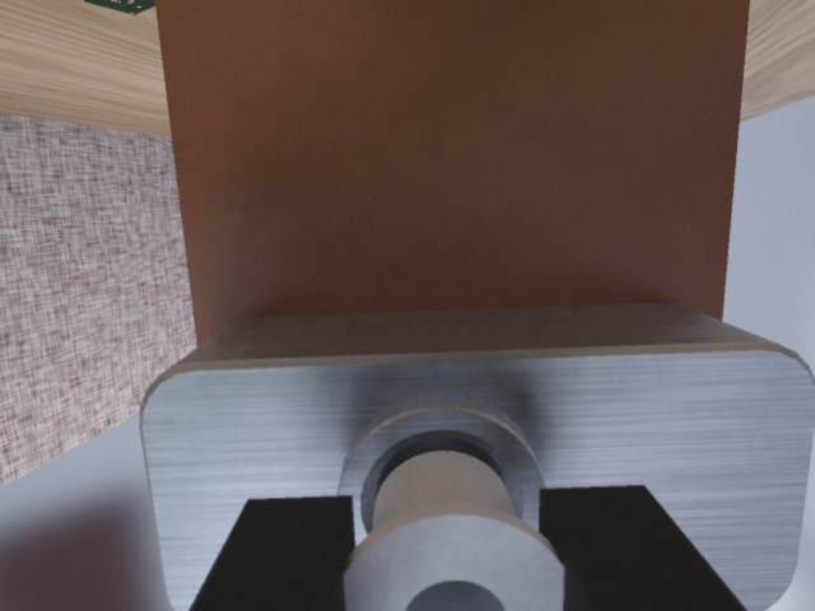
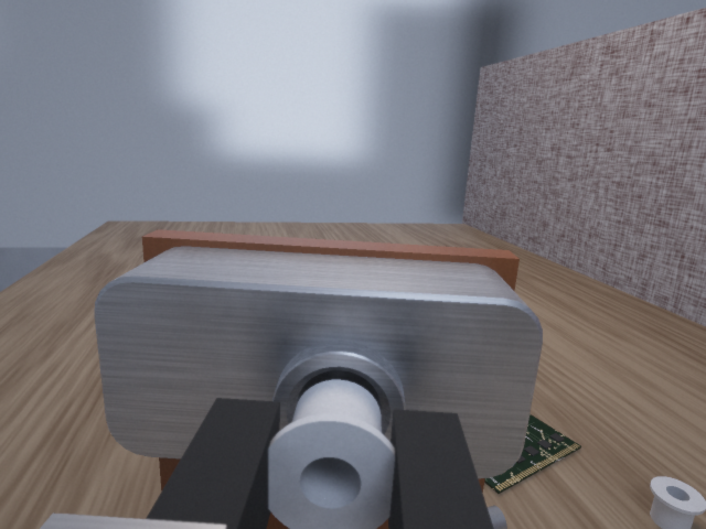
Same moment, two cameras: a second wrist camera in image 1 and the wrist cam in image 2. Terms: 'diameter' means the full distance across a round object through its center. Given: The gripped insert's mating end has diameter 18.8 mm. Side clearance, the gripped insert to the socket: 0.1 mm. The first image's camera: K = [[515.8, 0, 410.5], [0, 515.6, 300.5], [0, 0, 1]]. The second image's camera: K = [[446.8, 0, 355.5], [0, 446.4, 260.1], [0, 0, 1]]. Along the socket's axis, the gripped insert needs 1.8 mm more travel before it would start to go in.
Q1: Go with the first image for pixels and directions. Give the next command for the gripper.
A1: It's lined up and straight, so slide it straight in.
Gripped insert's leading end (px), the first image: (442, 513)
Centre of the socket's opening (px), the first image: (442, 506)
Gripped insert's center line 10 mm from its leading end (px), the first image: (448, 564)
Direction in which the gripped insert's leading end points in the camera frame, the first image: [-0.01, -0.20, 0.98]
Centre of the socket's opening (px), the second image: (338, 413)
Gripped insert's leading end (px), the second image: (337, 418)
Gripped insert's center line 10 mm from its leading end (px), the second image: (334, 449)
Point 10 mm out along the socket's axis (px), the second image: (334, 443)
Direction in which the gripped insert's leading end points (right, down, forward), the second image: [0.03, -0.26, 0.96]
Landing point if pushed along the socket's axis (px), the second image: (338, 413)
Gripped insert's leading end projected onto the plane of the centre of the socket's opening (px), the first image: (441, 506)
